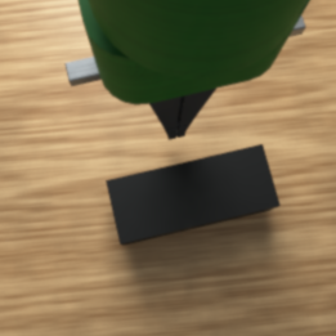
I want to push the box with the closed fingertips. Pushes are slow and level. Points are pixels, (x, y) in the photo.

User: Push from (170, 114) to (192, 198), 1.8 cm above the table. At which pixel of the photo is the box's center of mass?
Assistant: (190, 196)

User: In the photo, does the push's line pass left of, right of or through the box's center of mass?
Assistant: Through it

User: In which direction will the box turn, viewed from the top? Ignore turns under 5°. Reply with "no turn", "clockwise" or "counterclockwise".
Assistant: no turn
